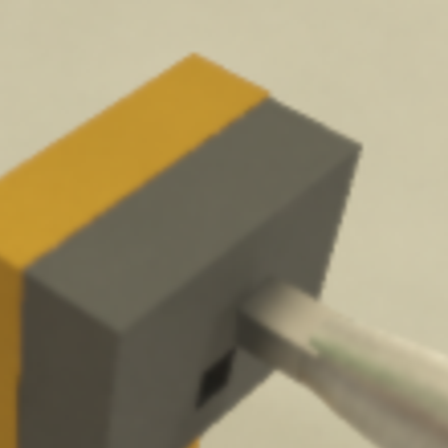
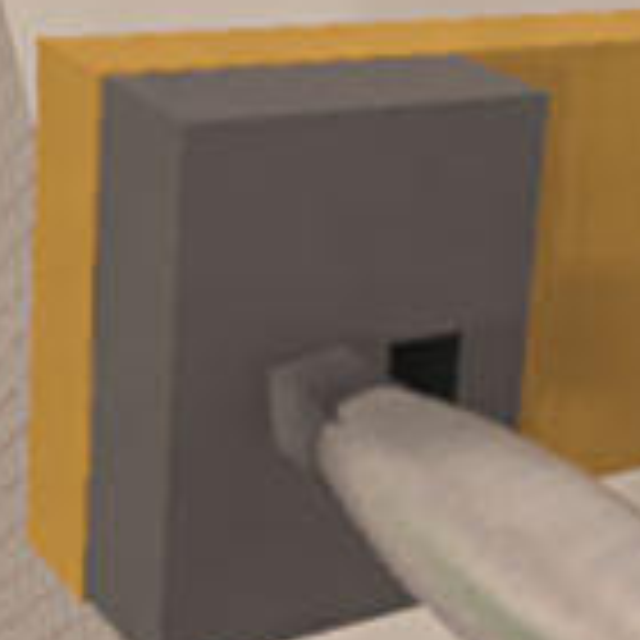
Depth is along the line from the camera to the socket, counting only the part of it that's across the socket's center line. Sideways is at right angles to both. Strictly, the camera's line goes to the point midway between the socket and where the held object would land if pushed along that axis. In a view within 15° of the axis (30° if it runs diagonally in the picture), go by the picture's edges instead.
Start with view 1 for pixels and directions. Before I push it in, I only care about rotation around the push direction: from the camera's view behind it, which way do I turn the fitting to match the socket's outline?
Clockwise

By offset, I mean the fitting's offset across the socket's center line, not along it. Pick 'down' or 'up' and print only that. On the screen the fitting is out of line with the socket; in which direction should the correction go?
down

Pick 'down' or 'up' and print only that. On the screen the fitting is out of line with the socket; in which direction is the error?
up

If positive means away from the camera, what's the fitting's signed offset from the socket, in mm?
-6 mm

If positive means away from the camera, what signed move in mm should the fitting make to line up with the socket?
+6 mm

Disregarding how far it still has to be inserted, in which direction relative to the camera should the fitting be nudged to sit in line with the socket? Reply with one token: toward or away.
away
